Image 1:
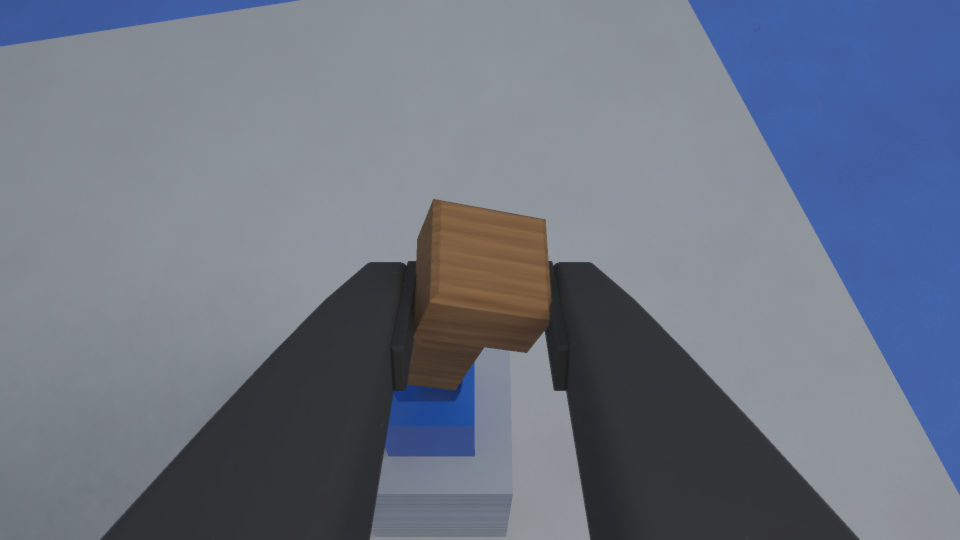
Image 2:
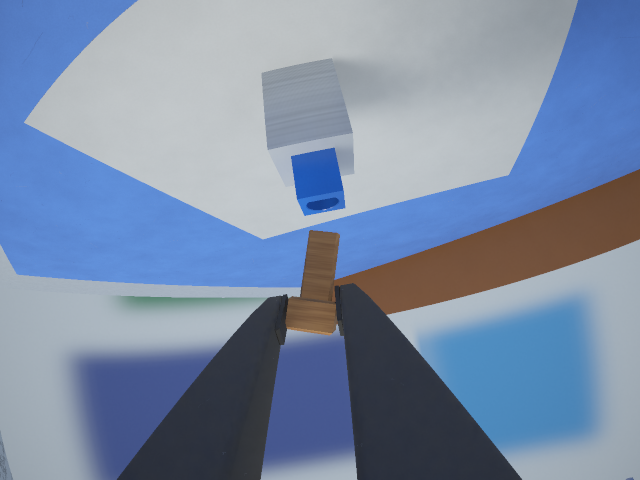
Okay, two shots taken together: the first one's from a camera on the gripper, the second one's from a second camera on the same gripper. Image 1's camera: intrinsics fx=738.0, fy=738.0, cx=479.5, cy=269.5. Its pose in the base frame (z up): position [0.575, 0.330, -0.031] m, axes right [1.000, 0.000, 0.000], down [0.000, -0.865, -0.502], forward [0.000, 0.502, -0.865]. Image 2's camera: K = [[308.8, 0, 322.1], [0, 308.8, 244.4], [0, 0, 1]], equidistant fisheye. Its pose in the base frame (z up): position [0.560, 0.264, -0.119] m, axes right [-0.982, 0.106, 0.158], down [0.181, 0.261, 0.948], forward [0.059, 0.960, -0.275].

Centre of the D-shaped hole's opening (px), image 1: (427, 380)
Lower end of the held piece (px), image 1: (428, 369)
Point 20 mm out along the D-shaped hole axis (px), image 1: (420, 339)
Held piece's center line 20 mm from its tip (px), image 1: (457, 318)
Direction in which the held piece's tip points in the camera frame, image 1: [-0.29, 0.52, 0.80]
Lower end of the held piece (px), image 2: (324, 233)
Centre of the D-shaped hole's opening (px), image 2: (322, 204)
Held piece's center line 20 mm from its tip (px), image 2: (317, 282)
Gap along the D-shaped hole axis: 14.4 mm
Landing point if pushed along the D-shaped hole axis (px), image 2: (319, 201)
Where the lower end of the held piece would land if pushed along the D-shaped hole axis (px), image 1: (432, 396)
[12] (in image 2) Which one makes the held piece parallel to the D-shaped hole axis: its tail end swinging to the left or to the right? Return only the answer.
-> Right
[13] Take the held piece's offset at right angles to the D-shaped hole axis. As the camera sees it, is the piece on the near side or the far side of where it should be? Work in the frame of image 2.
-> the near side
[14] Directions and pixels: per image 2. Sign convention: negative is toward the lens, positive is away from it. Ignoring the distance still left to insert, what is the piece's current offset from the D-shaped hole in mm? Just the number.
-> -3.4
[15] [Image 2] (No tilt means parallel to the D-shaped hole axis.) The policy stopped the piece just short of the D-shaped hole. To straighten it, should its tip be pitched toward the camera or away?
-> Its tip should be pitched away from the camera.
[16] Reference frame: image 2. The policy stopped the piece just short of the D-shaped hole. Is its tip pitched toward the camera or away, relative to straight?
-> Its tip is pitched toward the camera.
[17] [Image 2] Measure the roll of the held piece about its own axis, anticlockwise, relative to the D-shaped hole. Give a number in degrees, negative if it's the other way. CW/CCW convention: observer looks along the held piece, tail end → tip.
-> 0
